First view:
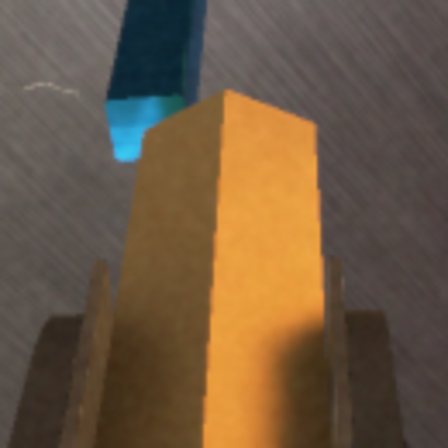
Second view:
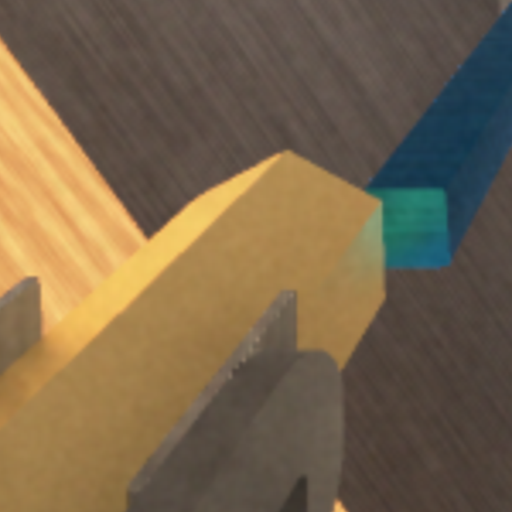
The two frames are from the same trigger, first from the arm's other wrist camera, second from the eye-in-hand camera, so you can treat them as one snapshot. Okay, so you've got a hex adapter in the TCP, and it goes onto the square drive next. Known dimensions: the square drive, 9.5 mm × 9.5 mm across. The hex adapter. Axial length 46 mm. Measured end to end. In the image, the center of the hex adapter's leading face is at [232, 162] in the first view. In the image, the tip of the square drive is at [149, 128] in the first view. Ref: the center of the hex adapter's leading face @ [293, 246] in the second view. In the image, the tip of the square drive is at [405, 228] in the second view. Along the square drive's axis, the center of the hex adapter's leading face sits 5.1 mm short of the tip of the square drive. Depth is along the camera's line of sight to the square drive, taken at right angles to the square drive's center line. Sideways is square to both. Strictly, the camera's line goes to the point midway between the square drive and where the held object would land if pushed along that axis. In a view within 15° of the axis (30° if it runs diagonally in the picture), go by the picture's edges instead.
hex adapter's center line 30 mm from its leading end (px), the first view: [219, 427]
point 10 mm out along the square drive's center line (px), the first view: [138, 195]
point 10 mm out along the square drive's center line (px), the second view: [372, 280]
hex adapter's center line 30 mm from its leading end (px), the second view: [115, 460]
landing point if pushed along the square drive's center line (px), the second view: [314, 221]
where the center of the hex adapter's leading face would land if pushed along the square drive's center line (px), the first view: [233, 128]

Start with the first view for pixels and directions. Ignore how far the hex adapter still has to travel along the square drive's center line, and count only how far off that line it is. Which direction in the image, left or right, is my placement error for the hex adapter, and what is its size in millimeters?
Right, 10.2 mm

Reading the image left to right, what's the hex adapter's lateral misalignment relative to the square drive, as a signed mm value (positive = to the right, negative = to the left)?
+10.2 mm

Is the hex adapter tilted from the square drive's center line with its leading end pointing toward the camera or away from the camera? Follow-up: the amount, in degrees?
0.0°

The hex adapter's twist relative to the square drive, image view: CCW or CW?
CCW

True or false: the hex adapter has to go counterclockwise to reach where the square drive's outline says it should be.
False.
